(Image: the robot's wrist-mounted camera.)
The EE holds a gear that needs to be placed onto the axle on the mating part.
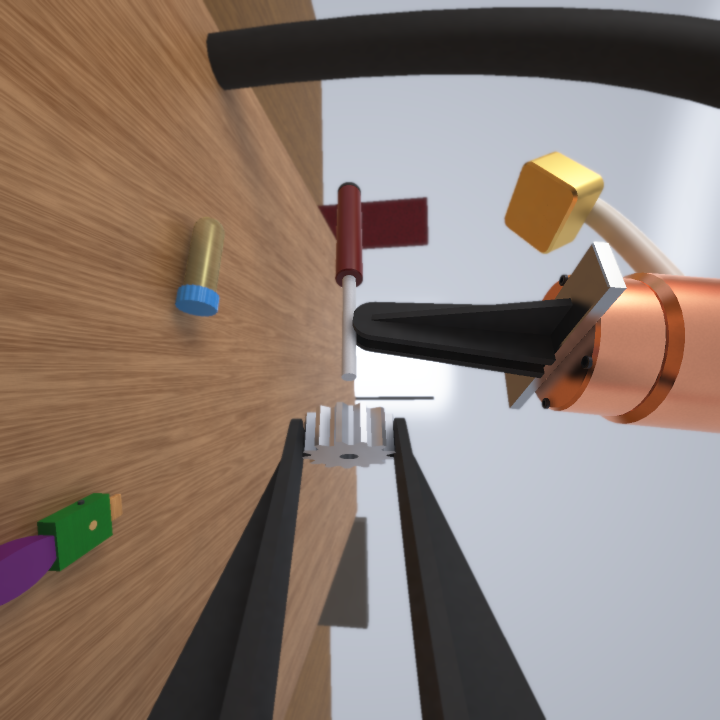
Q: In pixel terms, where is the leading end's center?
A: (349, 420)

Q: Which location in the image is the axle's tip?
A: (349, 377)

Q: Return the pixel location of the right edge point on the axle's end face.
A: (357, 377)

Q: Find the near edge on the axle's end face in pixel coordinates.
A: (349, 373)

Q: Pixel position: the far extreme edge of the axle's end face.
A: (349, 381)

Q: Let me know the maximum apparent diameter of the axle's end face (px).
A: 16

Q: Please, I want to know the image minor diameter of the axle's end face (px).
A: 8

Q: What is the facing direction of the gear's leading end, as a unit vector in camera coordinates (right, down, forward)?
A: [-0.02, -0.86, 0.51]

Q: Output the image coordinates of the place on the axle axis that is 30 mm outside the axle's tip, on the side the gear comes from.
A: (349, 448)

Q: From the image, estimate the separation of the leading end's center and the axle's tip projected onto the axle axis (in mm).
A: 19.4

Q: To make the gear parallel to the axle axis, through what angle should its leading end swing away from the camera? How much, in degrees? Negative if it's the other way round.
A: 2

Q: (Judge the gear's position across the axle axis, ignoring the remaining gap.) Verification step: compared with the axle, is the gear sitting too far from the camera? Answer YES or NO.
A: NO

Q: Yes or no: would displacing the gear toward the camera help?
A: No
